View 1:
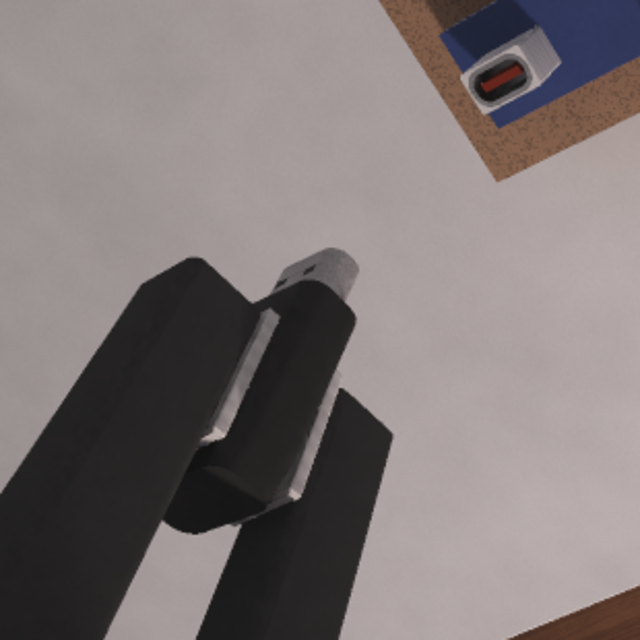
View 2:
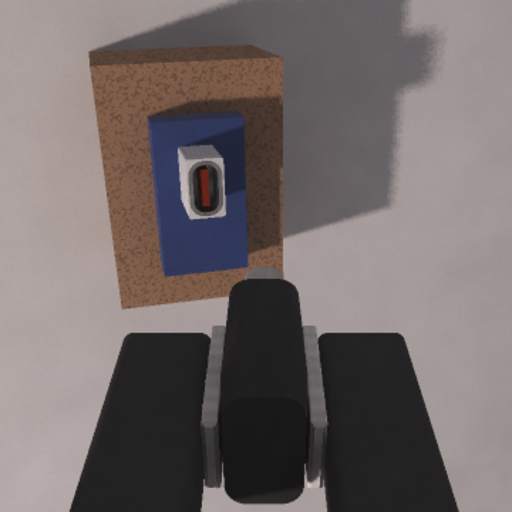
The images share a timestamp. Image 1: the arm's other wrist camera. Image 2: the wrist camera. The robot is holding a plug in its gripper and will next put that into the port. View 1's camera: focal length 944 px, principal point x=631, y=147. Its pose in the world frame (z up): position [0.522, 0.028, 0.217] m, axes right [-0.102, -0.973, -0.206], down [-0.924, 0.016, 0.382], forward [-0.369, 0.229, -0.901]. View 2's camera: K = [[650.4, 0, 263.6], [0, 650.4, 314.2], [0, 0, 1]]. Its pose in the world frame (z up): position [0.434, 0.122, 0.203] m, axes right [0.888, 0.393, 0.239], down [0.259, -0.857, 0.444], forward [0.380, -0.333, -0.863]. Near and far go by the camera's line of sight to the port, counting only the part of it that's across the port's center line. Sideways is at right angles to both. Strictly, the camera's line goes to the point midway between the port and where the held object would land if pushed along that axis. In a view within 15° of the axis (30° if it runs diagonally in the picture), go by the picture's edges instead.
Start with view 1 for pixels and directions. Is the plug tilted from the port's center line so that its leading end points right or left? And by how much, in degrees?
Left, 7 deg

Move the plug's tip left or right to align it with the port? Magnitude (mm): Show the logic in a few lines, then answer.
Leading end at x=321, y=271, port at x=500, y=80
Gap along the axis ≈ 65.5 mm
Pushed straight in, it lands at x=495, y=97
Its miss has a component of 5.5 px left
Scale that way ≈ 5.09 px/mm
Offset = 5.5 / 5.09 = 1.1 mm
Final answer: Right, 1.1 mm

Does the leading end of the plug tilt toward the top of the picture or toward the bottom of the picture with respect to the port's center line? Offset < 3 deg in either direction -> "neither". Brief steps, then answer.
Leading end at x=321, y=271
30 mm back along its center line: x=215, y=475
If it were straight, that would be at x=166, y=426
The difference has a component of 51.6 px toward the bottom of the picture
At about 8.27 px/mm, that's 51.6 / 8.27 = 6.2 mm
Its rear end leans asin(6.2 / 30) = 12° that way, so its leading end points toward the top of the picture
Final answer: Up

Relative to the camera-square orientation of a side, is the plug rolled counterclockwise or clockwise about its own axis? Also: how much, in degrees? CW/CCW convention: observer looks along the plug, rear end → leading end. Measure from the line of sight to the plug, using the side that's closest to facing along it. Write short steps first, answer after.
Across its leading end, its midline runs from x=306, y=256 to x=335, y=286
Square to the camera, that would run from x=300, y=262 to x=341, y=280
So it's rolled about 29° clockwise
Final answer: Clockwise, 29 deg

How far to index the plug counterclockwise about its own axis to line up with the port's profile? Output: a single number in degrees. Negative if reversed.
+1

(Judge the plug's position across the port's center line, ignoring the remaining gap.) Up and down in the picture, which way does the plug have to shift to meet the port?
Up

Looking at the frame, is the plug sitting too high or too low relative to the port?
Too low

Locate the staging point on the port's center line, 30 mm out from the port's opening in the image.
x=437, y=141

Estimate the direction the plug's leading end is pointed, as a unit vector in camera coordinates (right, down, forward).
[0.08, -0.57, 0.82]

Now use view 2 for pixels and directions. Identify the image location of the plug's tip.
x=264, y=301

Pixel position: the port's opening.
x=206, y=189

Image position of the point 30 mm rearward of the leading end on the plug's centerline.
x=264, y=434

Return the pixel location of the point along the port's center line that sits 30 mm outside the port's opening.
x=231, y=232

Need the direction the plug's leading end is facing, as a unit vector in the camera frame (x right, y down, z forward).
[0.00, -0.46, 0.89]

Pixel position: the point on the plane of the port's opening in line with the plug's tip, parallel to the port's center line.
x=195, y=178

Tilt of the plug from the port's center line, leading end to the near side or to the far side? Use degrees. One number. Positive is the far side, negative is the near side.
+6

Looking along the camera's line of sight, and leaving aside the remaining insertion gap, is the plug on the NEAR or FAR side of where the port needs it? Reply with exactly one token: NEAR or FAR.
NEAR

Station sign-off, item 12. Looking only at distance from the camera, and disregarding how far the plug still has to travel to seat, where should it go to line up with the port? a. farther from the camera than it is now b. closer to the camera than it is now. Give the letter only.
a

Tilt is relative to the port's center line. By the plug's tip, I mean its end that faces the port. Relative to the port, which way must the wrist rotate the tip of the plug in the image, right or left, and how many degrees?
Left, 12 degrees

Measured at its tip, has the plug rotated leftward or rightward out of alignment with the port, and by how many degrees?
Rightward, 12°
